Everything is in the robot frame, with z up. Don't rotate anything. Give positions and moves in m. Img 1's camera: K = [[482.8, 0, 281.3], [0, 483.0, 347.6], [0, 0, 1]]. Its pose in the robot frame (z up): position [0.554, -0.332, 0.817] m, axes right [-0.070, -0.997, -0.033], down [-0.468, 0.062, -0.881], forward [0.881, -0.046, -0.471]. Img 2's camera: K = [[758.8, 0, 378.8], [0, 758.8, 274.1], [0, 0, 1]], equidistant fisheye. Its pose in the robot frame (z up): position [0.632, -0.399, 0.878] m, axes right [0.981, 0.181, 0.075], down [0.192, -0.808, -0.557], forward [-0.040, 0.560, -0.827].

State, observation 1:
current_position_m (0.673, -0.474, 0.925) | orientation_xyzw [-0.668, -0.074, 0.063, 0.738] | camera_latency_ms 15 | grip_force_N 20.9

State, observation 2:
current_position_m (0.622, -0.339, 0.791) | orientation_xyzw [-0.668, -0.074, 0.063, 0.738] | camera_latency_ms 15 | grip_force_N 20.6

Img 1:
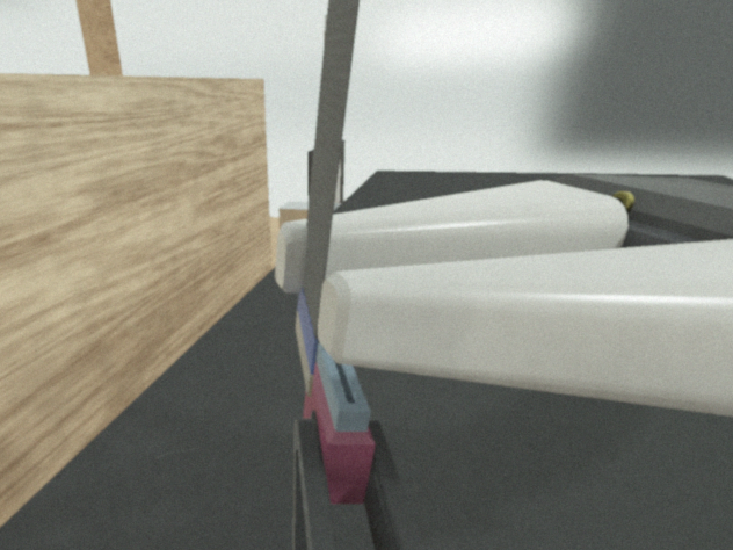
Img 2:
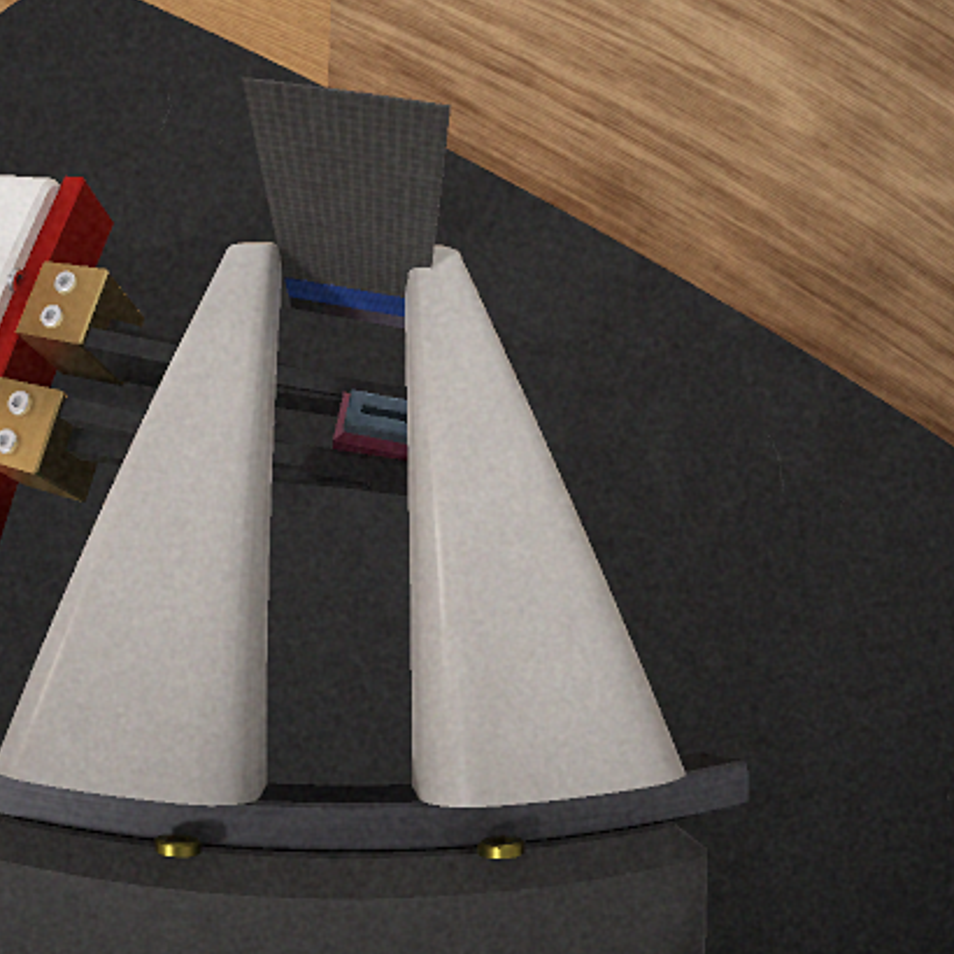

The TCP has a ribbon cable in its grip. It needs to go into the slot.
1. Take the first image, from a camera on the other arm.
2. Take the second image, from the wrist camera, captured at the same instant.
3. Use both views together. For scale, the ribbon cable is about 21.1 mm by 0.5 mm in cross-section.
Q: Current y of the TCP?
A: -0.339 m

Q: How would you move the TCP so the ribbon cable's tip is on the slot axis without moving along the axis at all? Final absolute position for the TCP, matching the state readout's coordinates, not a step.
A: (0.636, -0.350, 0.790)

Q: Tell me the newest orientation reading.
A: [-0.668, -0.074, 0.063, 0.738]

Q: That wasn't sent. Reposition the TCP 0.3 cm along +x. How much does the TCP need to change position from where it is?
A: (0.003, 0.000, 0.000)
